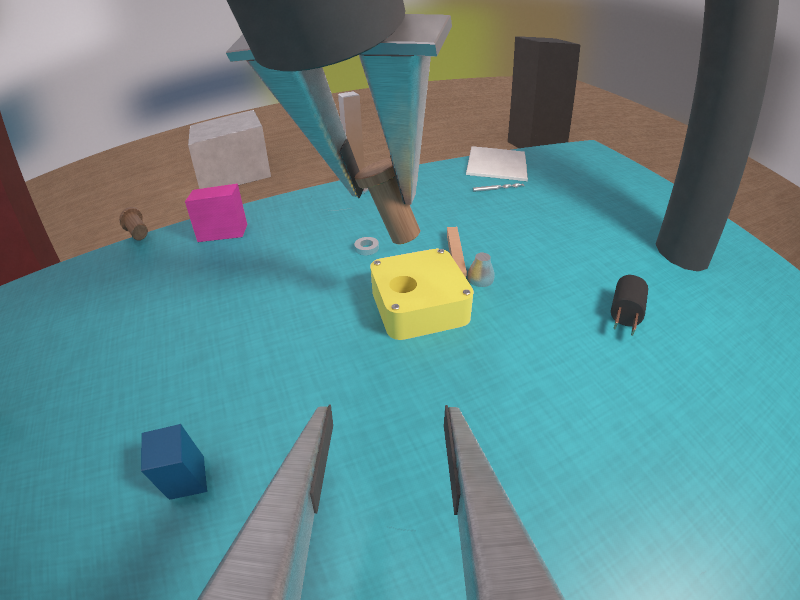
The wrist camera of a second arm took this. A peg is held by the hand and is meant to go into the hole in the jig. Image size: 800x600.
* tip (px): (406, 236)
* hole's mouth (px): (403, 284)
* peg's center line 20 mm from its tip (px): (393, 207)
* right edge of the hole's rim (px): (417, 283)
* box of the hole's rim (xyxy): [389, 275, 416, 293]
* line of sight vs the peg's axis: 66°
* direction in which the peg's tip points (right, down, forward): [0.37, 0.77, 0.52]
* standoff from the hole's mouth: 37.5 mm
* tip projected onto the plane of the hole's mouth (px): (407, 287)
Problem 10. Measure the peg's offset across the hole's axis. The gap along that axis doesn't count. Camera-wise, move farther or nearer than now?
Farther
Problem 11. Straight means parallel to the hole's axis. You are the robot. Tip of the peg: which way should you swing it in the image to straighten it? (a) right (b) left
b
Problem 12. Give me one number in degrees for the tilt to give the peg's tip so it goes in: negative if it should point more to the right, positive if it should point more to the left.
+20°
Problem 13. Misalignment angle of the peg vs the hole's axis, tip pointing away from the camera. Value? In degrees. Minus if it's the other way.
-7
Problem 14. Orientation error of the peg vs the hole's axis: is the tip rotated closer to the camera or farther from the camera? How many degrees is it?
7° closer
